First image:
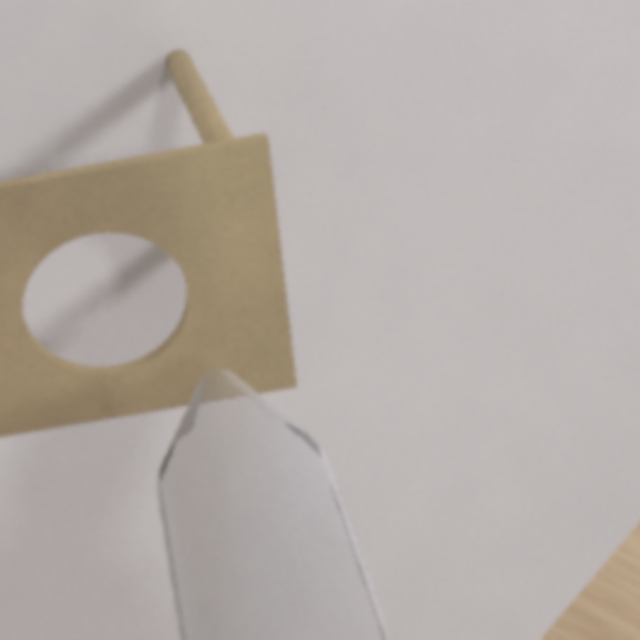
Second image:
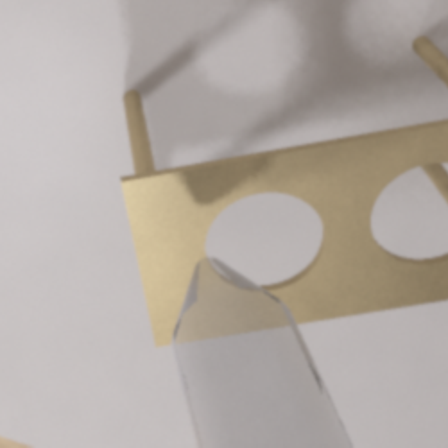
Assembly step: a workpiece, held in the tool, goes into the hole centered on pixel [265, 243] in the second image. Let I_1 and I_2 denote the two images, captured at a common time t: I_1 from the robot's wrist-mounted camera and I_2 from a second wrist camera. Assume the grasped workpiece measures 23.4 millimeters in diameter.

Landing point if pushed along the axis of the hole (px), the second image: (197, 226)
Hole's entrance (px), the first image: (105, 305)

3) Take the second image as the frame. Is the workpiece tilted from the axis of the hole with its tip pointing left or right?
Left

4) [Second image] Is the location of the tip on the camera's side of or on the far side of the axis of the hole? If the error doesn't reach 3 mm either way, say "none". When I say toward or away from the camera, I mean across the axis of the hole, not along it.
Camera's side

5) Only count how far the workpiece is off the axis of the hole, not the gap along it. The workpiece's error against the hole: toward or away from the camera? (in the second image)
Toward
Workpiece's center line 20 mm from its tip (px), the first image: (242, 478)
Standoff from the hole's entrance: 14 mm
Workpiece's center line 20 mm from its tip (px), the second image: (232, 335)
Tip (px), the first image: (218, 384)
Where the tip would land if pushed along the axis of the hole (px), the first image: (198, 328)
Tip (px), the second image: (208, 268)
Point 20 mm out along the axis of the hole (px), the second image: (287, 304)
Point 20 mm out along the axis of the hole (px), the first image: (124, 382)

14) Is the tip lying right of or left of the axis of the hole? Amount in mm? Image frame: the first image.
13 mm right
